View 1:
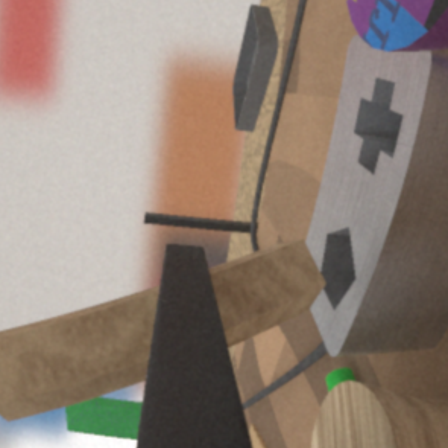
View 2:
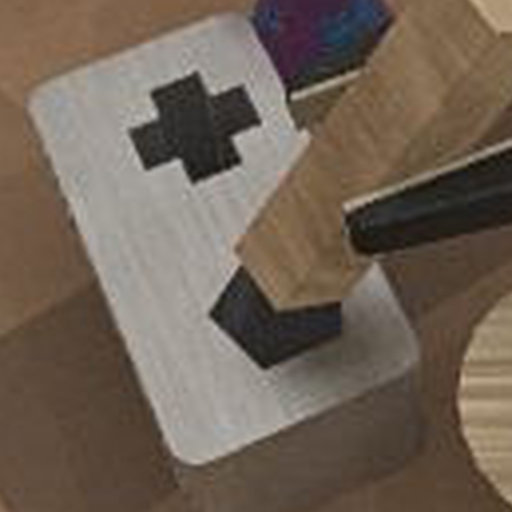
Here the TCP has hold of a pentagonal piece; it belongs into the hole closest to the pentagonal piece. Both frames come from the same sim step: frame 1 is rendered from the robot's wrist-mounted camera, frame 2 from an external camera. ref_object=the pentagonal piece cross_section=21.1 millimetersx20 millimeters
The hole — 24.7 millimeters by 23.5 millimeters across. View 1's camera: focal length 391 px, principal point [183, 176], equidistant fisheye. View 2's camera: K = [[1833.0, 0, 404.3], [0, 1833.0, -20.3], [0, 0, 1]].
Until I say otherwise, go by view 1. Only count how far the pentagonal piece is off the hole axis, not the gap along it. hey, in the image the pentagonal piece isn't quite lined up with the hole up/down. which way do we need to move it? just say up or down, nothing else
up
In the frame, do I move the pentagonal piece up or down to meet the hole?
up
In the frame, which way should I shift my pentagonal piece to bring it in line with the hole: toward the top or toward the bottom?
top
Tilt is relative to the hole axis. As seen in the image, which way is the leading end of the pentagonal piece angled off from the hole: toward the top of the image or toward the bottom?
top
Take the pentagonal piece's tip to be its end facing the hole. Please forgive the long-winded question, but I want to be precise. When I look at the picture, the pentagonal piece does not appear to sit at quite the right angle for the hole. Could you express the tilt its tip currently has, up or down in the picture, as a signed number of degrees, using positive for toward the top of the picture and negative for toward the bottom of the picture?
+22°
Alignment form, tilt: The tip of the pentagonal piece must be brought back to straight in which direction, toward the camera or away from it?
The tip must be brought back 16° toward the camera.
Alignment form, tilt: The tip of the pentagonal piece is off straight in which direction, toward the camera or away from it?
The tip is off straight by 16° away from the camera.
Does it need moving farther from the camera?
Yes.
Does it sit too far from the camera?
No.
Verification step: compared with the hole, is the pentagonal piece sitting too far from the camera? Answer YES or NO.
NO
